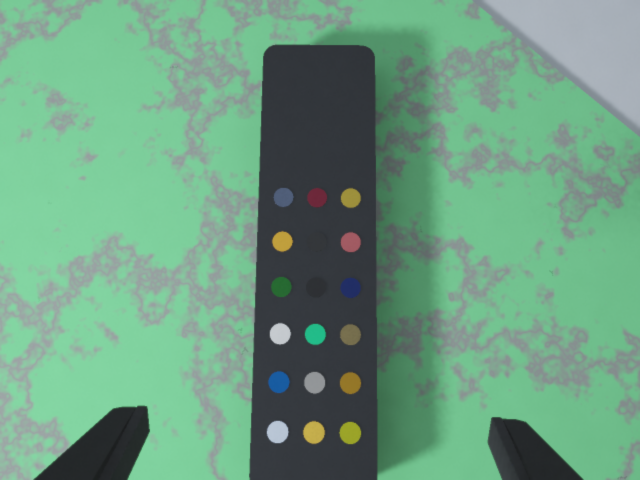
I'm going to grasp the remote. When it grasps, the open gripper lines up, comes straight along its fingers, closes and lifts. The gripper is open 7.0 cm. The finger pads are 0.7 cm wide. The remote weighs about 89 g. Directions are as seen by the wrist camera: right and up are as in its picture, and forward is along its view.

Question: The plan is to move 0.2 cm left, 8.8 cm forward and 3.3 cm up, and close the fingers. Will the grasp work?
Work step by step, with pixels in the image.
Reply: Open fingertips: (220, 249) and (410, 255)
Their height above the table: 0.7 cm
Way in: clear.
The fingers overlap it by 1.3 cm from their tips.
Width at the pads: 4.1 cm
Once gripped, the pads press on it head-on.
Weight: about 89 g
Center of mass: (316, 256)
The pads can hold that.
Answer: Yes.
